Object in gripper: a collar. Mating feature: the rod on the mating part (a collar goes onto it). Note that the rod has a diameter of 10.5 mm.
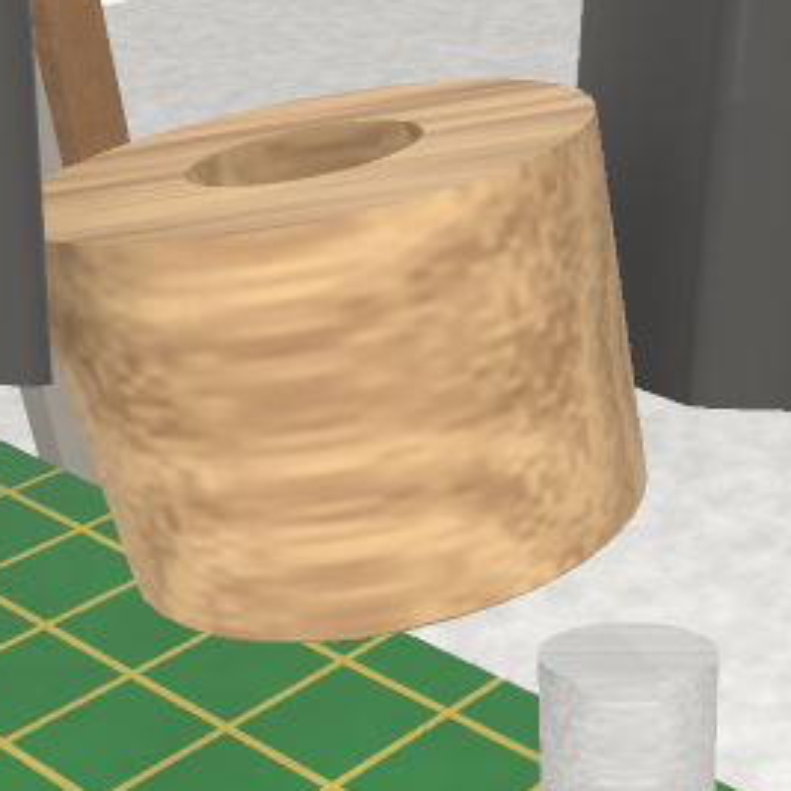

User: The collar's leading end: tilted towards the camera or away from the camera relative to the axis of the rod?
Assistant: away

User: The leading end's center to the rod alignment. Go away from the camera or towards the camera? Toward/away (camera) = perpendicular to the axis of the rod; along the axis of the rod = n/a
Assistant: away

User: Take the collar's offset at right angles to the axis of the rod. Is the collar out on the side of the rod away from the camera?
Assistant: No
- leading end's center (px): (393, 516)
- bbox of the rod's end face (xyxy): [537, 622, 718, 685]
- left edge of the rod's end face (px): (537, 654)
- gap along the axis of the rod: 8.9 mm
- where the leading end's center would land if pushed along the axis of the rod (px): (403, 673)
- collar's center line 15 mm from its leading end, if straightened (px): (372, 216)
